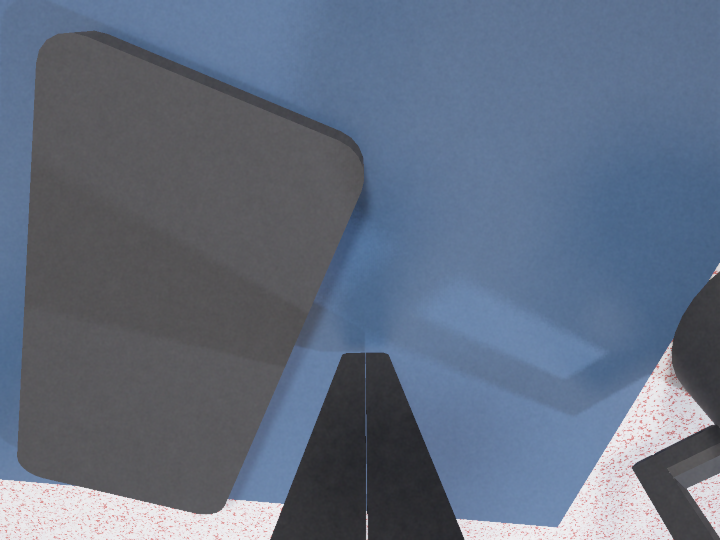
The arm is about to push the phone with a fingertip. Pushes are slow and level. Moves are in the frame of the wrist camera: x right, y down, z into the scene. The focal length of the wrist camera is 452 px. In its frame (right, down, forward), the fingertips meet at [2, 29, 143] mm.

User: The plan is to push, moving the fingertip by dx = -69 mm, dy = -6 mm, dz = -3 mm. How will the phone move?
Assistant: It slides along with almost no turn.

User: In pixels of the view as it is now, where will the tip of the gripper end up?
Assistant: [143, 342]
